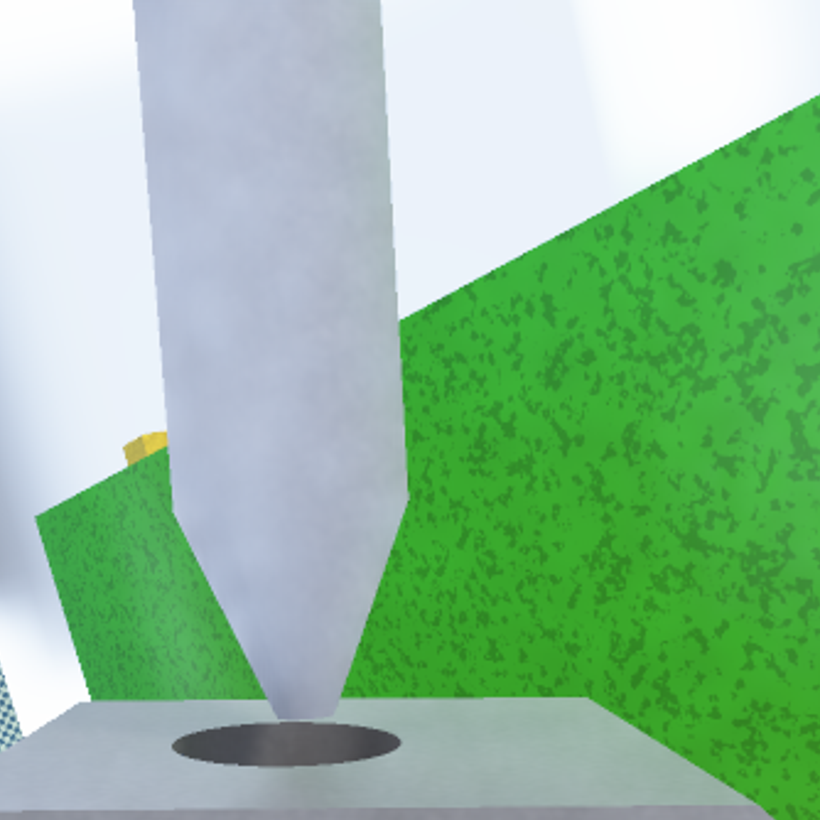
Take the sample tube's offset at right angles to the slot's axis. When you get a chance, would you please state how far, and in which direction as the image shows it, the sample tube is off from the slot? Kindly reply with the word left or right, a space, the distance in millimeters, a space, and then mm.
right 1.4 mm

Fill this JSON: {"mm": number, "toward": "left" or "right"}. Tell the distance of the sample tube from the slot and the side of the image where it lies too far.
{"mm": 1.4, "toward": "right"}

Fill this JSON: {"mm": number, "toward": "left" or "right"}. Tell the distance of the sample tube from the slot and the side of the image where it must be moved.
{"mm": 1.4, "toward": "left"}

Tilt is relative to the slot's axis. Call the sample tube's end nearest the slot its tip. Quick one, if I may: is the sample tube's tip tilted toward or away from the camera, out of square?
Toward

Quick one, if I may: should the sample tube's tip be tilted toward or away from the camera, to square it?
Away

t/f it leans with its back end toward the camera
false

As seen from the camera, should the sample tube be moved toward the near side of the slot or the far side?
far

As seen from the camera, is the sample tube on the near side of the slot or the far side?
near

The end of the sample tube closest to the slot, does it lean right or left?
It leans right.

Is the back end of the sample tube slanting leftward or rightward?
It slants leftward.

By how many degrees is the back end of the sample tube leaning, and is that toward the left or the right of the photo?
3°, toward the left.
